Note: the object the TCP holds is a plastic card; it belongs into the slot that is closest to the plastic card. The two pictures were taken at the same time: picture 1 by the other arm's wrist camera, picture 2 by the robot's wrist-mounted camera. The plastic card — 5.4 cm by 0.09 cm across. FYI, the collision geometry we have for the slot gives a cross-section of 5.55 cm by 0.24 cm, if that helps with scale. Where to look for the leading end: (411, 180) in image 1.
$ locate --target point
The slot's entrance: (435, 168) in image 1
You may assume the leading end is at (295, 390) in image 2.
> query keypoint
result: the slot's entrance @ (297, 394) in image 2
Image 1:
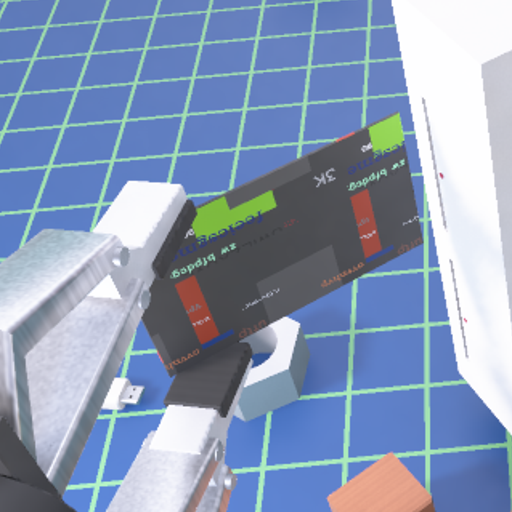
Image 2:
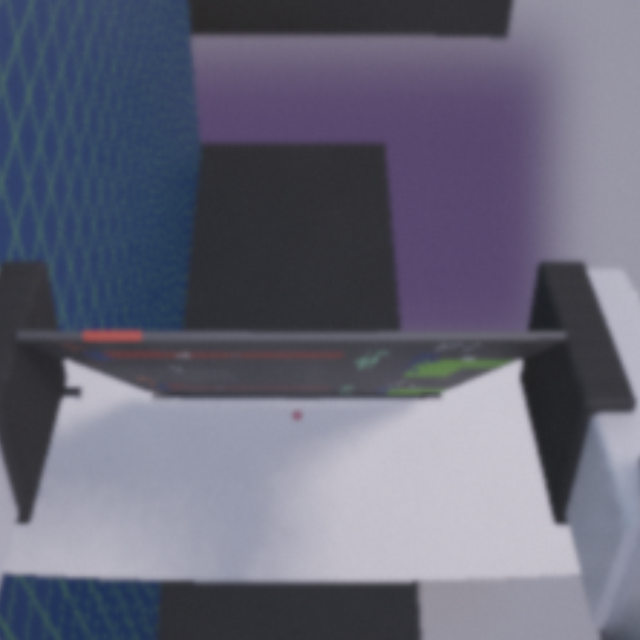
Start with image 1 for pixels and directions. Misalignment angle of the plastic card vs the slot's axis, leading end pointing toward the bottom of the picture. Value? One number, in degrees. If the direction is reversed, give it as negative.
-0.1
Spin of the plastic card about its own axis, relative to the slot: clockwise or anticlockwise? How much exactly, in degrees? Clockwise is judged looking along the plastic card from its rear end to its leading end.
0.0°
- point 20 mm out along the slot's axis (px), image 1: (377, 197)
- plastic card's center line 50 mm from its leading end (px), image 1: (260, 256)
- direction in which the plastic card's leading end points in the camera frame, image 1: [0.81, -0.45, 0.38]
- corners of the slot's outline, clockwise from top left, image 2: (151, 387), (442, 387), (442, 399), (151, 399)
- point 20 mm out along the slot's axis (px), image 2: (296, 387)
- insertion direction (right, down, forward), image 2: [0.00, 0.17, 0.98]
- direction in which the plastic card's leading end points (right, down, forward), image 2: [0.00, 0.17, 0.99]
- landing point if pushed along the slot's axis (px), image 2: (295, 393)
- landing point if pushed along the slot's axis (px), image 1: (435, 168)
